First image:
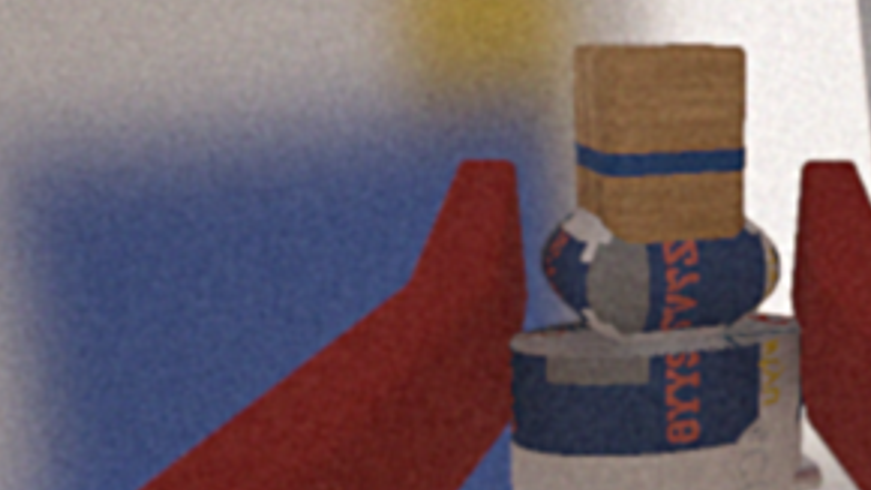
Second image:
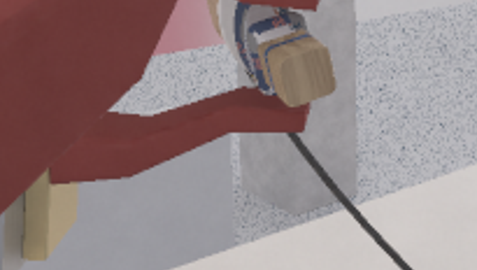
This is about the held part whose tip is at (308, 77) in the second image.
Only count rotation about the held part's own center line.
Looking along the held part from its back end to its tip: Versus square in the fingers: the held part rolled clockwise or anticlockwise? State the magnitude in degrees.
clockwise, 18°
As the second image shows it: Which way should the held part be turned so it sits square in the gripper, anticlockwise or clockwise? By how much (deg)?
clockwise, 18°
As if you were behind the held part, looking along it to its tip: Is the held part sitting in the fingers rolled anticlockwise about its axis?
no
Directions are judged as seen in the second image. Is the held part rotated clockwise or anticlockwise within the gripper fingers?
anticlockwise
